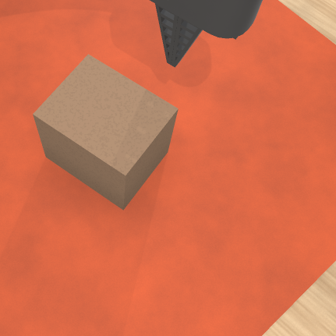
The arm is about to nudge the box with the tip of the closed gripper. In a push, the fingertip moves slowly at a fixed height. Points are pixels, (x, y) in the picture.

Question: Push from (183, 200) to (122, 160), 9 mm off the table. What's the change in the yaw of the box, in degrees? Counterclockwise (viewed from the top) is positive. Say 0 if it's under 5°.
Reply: 0
